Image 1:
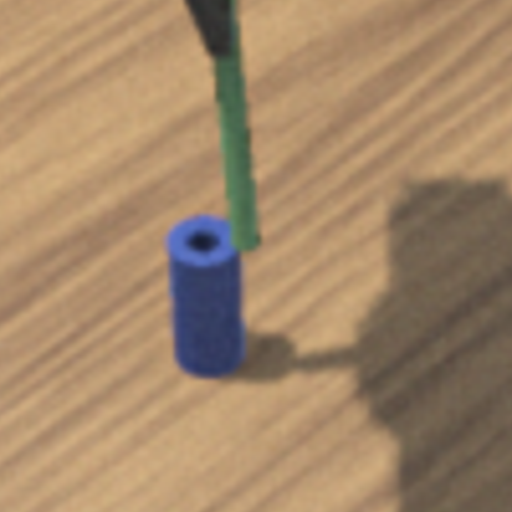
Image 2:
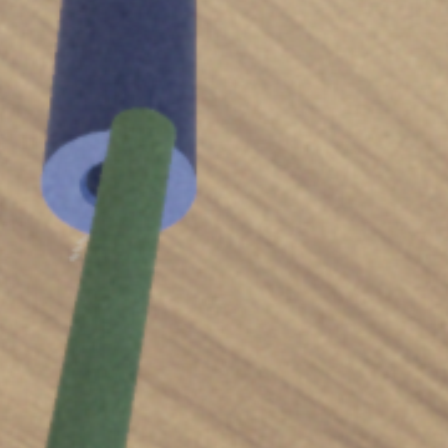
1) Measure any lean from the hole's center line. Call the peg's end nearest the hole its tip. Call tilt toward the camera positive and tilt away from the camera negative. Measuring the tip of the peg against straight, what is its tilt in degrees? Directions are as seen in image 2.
+3°

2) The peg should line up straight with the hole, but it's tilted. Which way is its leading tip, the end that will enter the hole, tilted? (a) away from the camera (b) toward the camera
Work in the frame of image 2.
b

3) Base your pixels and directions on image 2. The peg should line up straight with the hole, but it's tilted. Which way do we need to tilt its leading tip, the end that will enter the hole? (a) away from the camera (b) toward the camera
a

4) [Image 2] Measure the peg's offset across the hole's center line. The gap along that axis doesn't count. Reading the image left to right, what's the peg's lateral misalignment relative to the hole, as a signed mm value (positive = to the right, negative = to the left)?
+2.1 mm

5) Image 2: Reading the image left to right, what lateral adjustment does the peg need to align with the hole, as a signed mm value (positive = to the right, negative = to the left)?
-2.1 mm

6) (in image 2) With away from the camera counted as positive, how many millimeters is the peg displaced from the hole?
-8.4 mm

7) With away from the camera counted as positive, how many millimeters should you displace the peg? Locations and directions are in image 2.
8.4 mm

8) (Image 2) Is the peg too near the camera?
Yes

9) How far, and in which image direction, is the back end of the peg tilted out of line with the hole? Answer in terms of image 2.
6° to the left
